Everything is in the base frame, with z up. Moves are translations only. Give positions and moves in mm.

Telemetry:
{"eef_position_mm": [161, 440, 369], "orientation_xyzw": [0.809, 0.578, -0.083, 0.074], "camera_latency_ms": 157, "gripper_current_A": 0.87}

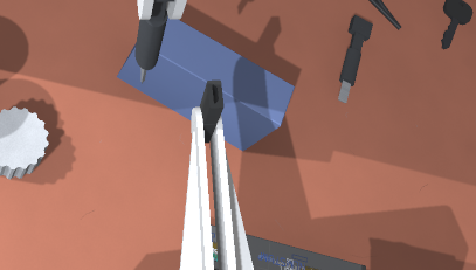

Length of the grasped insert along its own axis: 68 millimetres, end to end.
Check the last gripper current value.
0.87 A
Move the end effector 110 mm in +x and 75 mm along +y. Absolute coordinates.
[271, 515, 369]
